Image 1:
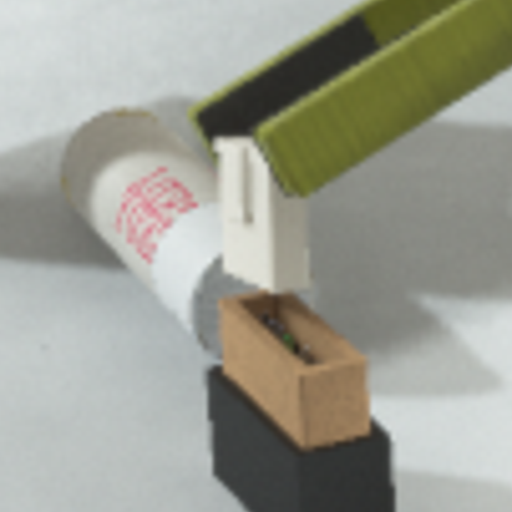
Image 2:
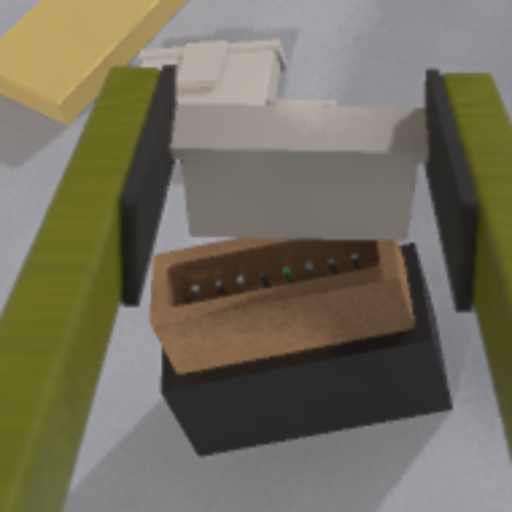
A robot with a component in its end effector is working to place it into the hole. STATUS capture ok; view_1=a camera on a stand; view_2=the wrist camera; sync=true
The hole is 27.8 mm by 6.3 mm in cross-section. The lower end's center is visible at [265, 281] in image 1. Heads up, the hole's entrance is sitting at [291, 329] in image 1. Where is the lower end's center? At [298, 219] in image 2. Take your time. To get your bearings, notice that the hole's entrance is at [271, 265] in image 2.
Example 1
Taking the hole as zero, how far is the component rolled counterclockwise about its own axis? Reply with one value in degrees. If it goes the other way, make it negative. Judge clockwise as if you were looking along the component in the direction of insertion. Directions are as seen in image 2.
-5
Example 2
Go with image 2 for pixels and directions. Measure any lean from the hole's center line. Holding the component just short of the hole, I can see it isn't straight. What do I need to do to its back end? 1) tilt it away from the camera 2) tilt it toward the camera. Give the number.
1
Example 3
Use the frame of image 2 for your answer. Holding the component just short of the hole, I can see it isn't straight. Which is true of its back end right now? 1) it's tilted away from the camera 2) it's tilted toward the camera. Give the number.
2
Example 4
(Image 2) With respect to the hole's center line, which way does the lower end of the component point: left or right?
left
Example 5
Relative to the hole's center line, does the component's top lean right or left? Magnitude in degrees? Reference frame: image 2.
11 deg right
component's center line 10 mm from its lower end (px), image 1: [263, 212]
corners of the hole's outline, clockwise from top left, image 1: [235, 300], [275, 292], [348, 358], [307, 367]
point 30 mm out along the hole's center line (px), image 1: [277, 132]
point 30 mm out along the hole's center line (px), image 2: [205, 108]
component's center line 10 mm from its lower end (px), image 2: [299, 175]
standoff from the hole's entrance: 6 mm
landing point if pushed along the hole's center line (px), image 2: [309, 247]
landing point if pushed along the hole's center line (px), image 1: [268, 319]
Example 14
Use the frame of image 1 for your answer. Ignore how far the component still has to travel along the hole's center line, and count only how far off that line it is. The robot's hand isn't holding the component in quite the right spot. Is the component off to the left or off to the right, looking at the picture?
It's off to the left.
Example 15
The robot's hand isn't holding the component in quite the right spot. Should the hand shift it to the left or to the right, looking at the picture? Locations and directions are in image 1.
It should shift it to the right.
